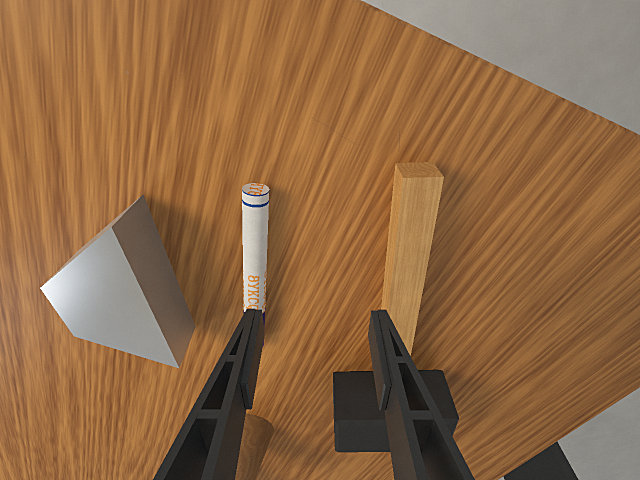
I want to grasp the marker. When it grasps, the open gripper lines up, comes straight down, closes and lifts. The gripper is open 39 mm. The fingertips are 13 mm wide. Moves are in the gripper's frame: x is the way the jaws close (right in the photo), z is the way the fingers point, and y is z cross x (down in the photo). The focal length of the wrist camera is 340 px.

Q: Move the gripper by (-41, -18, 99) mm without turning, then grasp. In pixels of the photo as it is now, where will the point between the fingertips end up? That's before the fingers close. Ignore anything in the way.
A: (247, 170)

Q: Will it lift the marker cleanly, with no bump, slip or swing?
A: No.

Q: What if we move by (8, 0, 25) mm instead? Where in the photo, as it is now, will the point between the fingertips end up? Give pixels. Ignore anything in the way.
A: (336, 278)

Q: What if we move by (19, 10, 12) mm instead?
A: (363, 317)

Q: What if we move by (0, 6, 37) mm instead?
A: (316, 270)

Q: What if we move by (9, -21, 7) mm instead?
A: (343, 265)

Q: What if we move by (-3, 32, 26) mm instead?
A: (310, 327)

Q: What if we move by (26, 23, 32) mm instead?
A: (371, 305)

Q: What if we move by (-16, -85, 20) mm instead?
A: (260, 53)

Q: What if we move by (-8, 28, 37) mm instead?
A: (300, 304)
